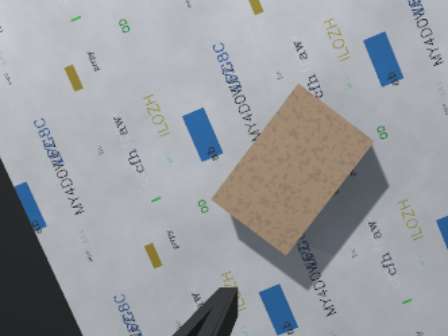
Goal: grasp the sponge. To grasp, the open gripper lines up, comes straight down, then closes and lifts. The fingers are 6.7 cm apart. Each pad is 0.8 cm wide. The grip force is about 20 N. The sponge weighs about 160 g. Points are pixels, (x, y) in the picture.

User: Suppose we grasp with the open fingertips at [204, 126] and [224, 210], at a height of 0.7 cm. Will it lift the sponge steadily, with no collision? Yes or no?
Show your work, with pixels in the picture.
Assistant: Way in: clear.
The fingers overlap it by 2.2 cm from their tips.
They only catch its edge, so the first finger pushes it aside.
Answer: No
